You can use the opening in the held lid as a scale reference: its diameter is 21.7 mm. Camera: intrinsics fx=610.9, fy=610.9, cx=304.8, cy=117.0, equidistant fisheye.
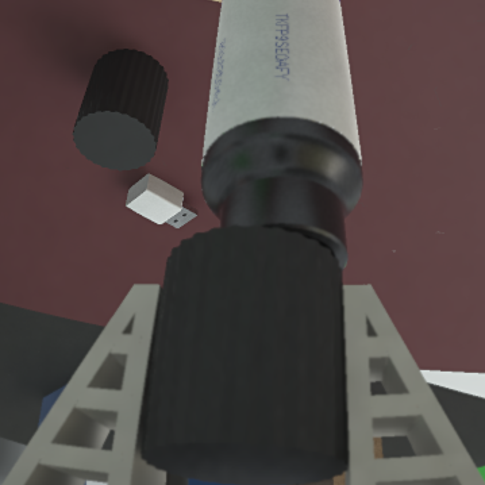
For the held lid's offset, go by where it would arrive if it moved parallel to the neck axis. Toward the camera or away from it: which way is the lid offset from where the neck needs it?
Toward

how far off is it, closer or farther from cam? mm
closer, 1 mm

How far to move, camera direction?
1 mm away from the camera.

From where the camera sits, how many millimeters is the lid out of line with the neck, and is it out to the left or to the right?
5 mm, to the left

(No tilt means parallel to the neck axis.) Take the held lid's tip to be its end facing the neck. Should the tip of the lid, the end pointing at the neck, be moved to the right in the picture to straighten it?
No
